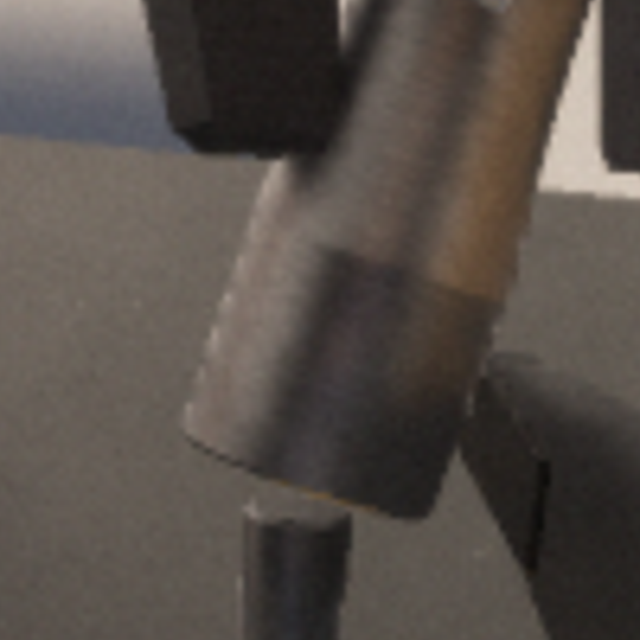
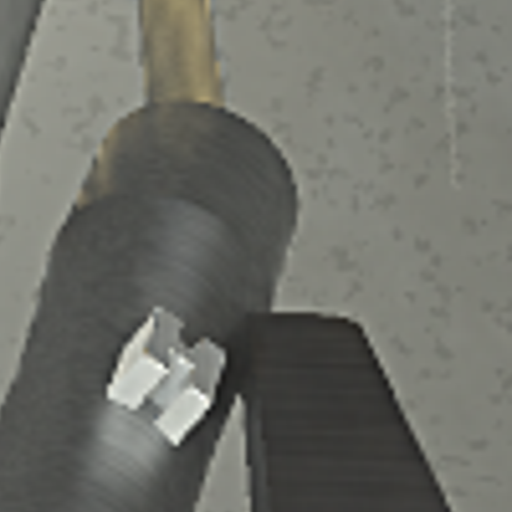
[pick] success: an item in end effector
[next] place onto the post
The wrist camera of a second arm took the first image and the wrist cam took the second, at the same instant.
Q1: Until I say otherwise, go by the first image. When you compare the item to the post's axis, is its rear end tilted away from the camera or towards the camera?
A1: away
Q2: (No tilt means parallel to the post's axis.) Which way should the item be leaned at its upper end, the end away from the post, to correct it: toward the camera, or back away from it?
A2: Toward the camera
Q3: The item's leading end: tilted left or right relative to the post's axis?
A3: left
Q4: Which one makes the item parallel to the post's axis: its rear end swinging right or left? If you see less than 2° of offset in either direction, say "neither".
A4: left
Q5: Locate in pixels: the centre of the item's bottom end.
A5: (303, 474)
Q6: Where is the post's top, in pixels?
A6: (299, 508)
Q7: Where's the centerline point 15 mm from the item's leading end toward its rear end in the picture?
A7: (389, 228)
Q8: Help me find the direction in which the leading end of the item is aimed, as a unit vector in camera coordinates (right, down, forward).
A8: [-0.32, 0.94, 0.10]
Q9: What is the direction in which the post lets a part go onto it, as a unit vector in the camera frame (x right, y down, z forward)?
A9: [-0.07, 0.98, 0.18]
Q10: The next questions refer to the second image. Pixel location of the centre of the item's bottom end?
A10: (195, 189)
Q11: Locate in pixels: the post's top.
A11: (193, 175)
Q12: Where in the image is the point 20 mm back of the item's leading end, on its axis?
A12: (135, 353)
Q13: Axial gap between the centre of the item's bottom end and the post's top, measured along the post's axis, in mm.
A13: 2.1 mm
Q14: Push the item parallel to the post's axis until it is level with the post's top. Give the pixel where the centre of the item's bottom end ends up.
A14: (193, 174)
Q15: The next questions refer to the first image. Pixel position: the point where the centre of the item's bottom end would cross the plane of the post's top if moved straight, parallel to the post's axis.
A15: (300, 509)
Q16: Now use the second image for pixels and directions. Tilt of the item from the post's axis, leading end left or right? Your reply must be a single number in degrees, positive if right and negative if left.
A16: 15
